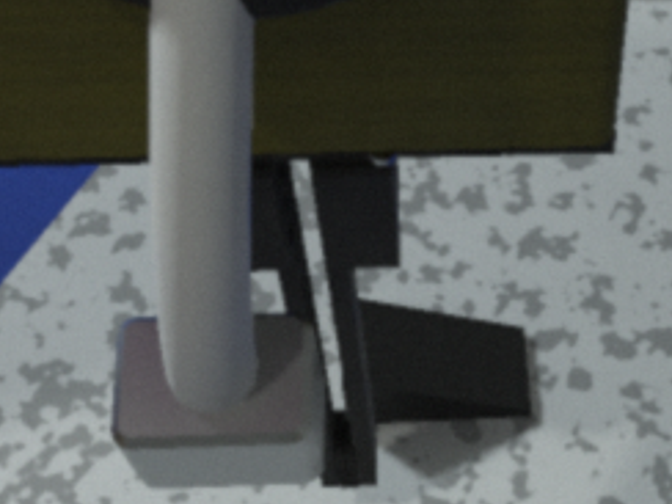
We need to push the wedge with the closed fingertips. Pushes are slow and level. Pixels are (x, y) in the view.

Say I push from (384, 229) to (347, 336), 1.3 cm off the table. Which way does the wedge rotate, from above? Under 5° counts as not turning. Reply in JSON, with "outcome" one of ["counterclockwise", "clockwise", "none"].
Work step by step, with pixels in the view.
In the view, it goes mostly down.
The center of mass is at (414, 364). Projected to the push's height, it's at (413, 353).
The push's line passes left of the center of mass.
Pushing down, left of the center of mass, turns it counterclockwise.
Answer: {"outcome": "counterclockwise"}
